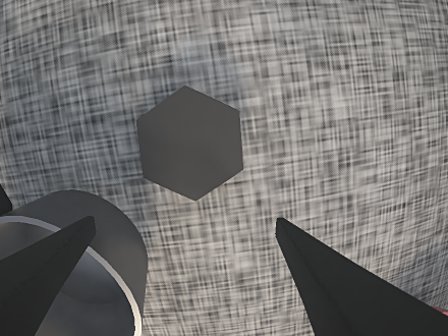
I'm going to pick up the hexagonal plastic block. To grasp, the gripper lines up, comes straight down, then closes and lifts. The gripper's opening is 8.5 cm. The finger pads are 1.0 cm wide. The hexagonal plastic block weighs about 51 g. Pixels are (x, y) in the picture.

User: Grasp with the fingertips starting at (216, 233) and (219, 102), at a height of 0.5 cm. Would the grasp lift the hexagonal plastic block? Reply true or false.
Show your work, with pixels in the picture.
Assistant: Way in: a finger hits the hexagonal plastic block at (213, 99).
Answer: false
